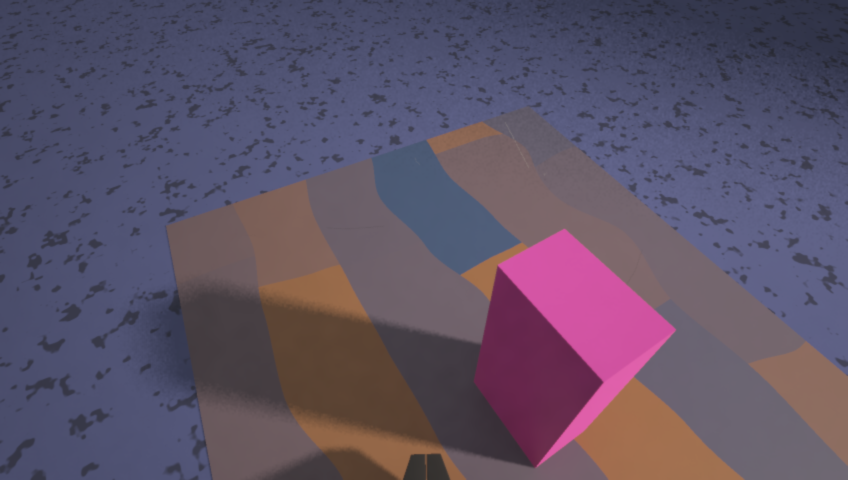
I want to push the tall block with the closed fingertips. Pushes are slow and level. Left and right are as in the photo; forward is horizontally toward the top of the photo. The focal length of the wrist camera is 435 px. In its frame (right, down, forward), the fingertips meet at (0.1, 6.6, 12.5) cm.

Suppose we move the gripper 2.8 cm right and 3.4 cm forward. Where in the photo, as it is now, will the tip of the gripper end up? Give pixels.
(507, 357)

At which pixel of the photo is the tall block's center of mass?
(548, 362)

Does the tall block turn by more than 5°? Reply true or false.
true
